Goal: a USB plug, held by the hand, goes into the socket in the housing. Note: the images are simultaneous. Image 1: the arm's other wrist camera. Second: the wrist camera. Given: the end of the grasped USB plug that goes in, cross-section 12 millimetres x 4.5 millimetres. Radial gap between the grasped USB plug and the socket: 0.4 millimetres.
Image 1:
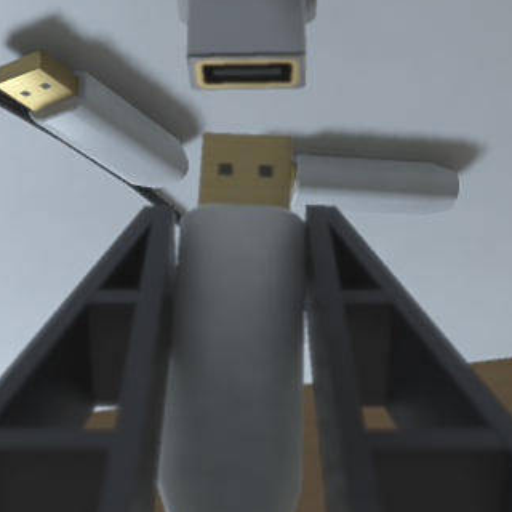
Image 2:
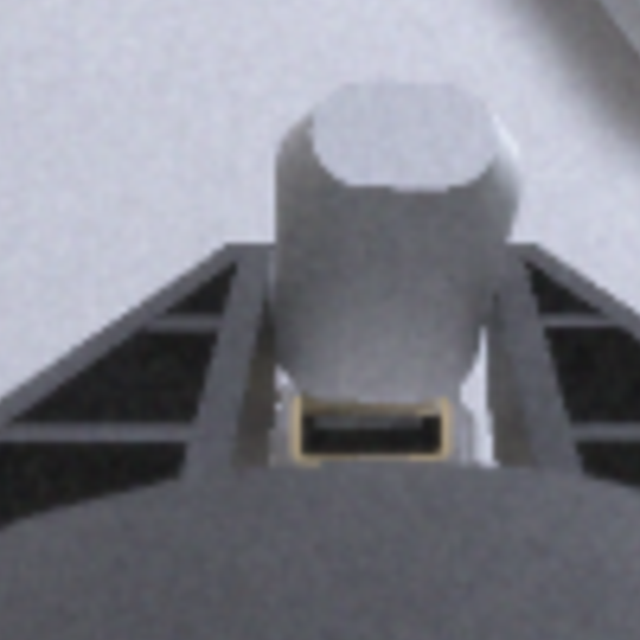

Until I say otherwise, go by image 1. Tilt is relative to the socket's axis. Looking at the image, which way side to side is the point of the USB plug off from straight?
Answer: Right

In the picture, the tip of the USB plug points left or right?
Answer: right
